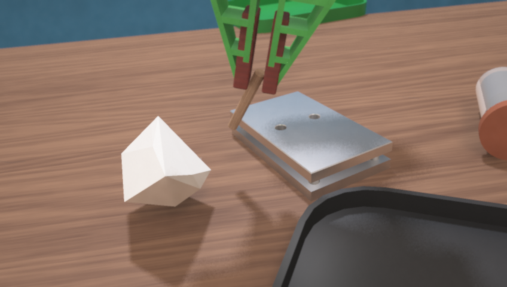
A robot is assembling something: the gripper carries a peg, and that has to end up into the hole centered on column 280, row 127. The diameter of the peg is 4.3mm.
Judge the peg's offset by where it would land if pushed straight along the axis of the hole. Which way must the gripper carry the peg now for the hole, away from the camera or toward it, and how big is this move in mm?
Away from the camera, 20 mm.

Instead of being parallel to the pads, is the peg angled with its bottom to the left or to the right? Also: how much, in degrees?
left, 15 degrees

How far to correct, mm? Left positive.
-22 mm

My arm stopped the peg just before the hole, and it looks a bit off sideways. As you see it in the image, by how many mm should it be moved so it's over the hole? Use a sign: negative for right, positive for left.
-22 mm

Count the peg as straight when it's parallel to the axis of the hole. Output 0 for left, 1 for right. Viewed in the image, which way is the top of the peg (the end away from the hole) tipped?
1

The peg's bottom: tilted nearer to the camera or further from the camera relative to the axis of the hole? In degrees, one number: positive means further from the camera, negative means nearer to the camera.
24

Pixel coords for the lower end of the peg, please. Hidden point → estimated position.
(232, 126)

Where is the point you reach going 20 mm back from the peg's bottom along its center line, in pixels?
(247, 96)

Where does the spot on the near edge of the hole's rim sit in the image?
(281, 130)

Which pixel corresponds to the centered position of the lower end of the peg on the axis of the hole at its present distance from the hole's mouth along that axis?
(279, 104)

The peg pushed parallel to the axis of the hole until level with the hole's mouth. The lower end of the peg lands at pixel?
(234, 151)
